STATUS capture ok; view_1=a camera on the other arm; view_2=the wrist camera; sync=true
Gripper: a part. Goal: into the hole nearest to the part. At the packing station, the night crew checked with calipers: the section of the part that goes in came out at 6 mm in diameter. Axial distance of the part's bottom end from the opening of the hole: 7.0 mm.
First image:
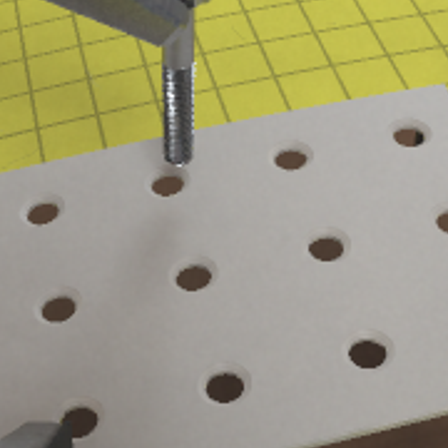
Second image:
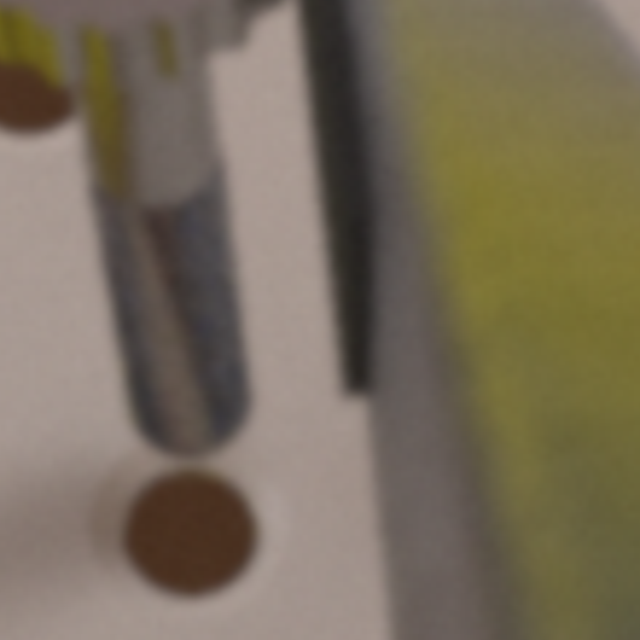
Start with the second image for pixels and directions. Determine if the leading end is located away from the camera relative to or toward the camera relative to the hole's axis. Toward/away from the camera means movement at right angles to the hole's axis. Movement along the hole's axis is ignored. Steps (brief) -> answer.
The second image: leading end at (190, 405), hole at (190, 524)
The first image: leading end at (178, 156), hole at (166, 181)
Let g be the gap along the axis, d the offset away from the second image's camera, and s the offset to the right in the second image
s ≈ 0.3 mm
In the second image it looks 5.4 mm out along the axis: 0.36 g + 0.93 d = 5.4
In the first image it looks 4.4 mm out along the axis: 0.72 g - 0.13 d - 0.68 s = 4.4
Solving: g = 7.0 mm, d = 3.1 mm
Final answer: away

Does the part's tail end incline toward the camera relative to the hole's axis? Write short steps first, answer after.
If it were straight, the part would be seen about 23° from end-on
It's seen about 28° from end-on
Its tail end leans 28 - 23 = 5° away from the camera, so its leading end points toward the camera
Final answer: no

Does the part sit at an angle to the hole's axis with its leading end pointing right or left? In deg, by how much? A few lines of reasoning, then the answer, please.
Leading end at (190, 405)
30 mm back along its center line: (139, 56)
If it were straight, that would be at (175, 112)
The difference has a component of 33.1 px left
At about 24.85 px/mm, that's 33.1 / 24.85 = 1.3 mm
Its tail end leans asin(1.3 / 30) = 2° that way, so its leading end points right
Final answer: 2° right
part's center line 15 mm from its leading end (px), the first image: (178, 95)
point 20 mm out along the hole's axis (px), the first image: (155, 105)
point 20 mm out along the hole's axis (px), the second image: (180, 354)
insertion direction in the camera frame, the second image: [0.04, 0.54, 0.84]
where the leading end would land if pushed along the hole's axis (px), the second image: (193, 463)
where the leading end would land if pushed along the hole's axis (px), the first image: (181, 182)

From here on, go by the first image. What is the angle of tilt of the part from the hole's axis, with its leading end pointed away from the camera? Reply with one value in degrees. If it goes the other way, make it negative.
-2

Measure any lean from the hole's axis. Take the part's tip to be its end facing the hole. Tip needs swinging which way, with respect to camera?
Away from the camera.
